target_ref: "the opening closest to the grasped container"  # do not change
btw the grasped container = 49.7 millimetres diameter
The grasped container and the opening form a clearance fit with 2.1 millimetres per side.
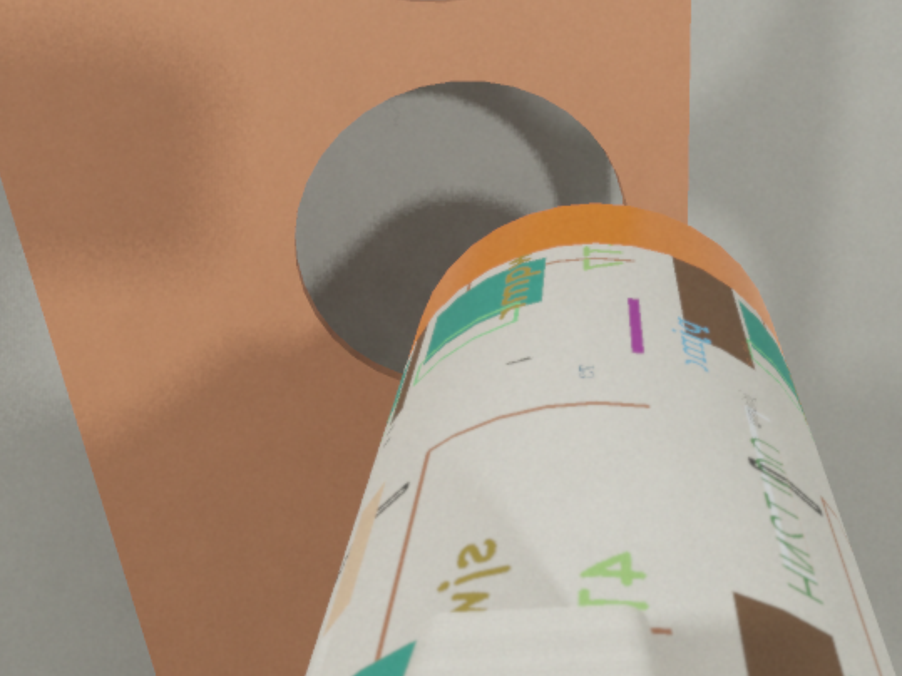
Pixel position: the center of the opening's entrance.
[467, 246]
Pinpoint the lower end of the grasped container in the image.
[595, 363]
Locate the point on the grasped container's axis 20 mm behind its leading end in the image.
[596, 448]
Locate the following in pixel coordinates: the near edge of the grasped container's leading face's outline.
[547, 218]
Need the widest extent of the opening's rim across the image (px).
334
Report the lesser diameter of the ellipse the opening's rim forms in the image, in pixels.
306
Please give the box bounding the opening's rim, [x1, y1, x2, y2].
[294, 81, 627, 389]
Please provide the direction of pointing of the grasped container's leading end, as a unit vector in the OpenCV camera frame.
[0.01, -0.45, 0.89]
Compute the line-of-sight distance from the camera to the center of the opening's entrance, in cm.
15.9 cm
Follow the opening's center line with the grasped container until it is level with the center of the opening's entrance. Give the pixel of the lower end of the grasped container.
[555, 274]
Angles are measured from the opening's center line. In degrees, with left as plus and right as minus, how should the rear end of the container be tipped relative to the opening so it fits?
-12°
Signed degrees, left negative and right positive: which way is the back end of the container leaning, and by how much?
-12°
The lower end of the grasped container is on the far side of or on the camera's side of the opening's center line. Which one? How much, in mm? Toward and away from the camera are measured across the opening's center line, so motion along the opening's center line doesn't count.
10.2 mm to the far side
